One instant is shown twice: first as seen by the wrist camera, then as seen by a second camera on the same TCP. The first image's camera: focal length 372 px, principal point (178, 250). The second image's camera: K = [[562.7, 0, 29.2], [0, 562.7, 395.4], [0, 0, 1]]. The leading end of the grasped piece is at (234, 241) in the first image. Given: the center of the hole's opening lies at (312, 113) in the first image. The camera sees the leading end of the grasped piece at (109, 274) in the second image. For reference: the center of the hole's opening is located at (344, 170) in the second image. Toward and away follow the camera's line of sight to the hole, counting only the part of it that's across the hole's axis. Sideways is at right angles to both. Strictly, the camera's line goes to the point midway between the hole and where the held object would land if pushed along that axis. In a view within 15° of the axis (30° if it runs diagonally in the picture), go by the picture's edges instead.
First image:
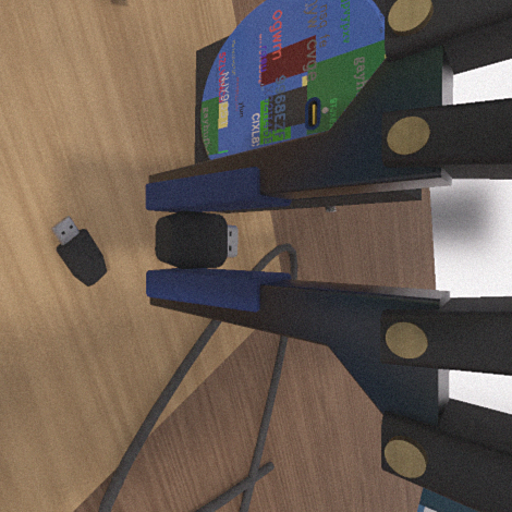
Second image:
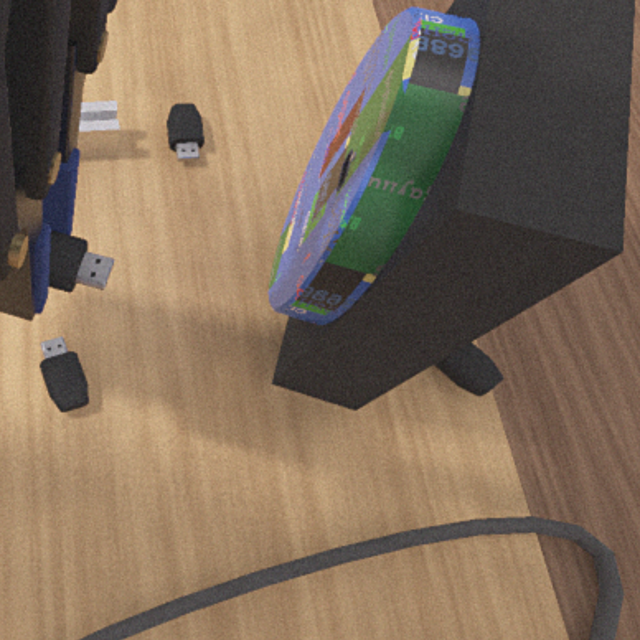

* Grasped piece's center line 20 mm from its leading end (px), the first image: (178, 239)
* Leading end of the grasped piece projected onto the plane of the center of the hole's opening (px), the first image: (308, 244)
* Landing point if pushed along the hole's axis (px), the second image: (304, 333)
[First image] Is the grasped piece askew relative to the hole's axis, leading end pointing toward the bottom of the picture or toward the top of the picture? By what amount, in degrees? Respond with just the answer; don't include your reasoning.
Up, 1.4 degrees
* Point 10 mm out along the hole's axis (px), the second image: (302, 159)
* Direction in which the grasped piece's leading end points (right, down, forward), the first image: [0.72, 0.00, 0.69]
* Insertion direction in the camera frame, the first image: [0.69, 0.01, 0.72]
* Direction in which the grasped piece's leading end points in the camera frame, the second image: [0.94, 0.30, -0.19]
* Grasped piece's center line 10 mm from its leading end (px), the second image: (67, 263)
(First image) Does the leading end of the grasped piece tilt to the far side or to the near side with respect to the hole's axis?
Near side
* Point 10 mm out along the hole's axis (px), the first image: (299, 105)
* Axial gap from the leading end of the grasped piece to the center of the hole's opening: 44 mm
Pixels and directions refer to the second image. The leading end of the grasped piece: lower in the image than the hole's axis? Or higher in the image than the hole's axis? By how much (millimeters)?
Lower, 35 mm
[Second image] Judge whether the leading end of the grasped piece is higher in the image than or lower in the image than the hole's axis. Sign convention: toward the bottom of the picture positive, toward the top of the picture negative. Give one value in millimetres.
35
